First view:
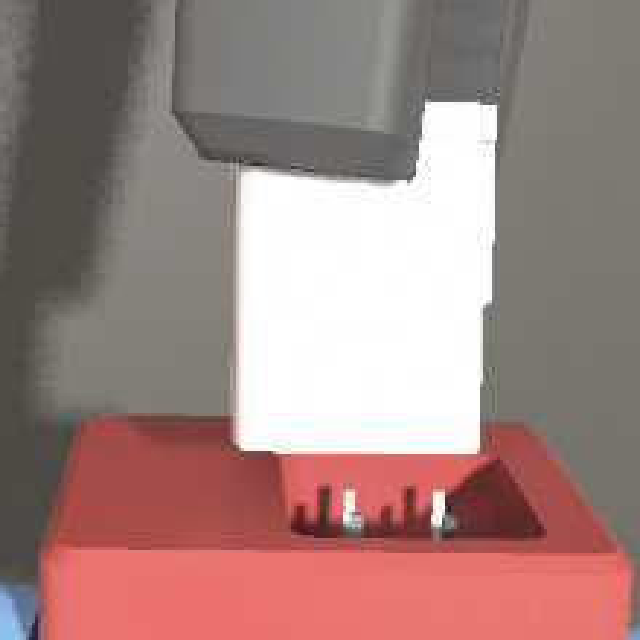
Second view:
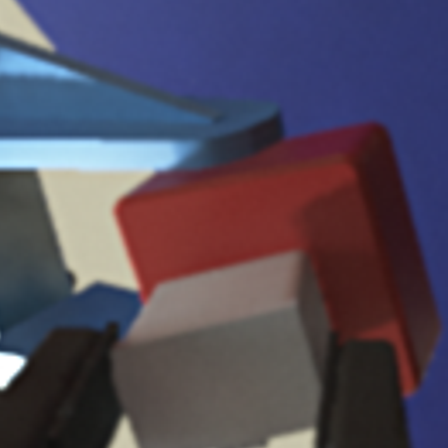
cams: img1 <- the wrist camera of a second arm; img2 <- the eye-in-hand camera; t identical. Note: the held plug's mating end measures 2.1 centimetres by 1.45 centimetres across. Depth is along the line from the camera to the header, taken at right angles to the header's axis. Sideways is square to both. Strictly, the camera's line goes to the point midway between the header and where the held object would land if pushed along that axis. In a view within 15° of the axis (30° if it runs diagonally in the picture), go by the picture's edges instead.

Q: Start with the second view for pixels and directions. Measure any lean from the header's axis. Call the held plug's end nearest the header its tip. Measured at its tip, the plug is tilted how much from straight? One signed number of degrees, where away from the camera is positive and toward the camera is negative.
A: +9.7°
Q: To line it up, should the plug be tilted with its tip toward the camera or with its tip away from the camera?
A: Tilt it 9.7° with its tip toward the camera.
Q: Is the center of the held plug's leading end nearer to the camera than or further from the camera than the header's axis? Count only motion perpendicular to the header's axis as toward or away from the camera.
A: Nearer
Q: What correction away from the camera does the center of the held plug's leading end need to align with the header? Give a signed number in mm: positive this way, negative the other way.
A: +3.5
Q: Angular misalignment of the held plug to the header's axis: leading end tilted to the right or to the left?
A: Left
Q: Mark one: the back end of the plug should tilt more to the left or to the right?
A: left
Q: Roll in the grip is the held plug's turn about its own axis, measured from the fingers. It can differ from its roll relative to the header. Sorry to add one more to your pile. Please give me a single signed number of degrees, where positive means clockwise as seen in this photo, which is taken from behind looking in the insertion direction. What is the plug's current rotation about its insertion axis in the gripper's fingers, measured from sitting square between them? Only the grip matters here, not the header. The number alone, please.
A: -16.6
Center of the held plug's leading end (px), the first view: (346, 448)
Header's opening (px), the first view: (403, 490)
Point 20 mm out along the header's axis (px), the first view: (417, 173)
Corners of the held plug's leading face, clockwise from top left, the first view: (230, 443), (438, 446), (483, 454), (236, 451)
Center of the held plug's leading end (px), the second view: (245, 316)
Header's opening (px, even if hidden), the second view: (249, 334)
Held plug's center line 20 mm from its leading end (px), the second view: (218, 387)
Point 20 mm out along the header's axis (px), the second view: (189, 413)
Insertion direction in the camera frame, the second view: [0.23, -0.29, 0.93]
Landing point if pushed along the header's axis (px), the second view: (252, 308)
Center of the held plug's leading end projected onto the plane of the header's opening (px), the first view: (345, 483)
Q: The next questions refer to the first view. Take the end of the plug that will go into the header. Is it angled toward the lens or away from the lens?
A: Toward the lens
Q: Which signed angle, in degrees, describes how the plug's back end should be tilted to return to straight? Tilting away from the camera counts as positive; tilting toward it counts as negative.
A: -12.2°
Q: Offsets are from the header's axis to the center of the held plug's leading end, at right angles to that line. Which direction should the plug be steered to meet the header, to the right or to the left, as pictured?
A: It should be steered to the right.
